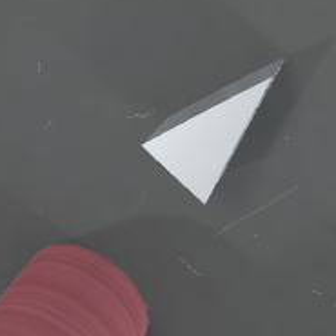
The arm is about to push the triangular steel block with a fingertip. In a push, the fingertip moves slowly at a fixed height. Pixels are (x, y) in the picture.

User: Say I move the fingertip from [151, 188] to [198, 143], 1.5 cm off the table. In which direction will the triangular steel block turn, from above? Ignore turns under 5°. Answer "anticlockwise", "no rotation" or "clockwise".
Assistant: no rotation
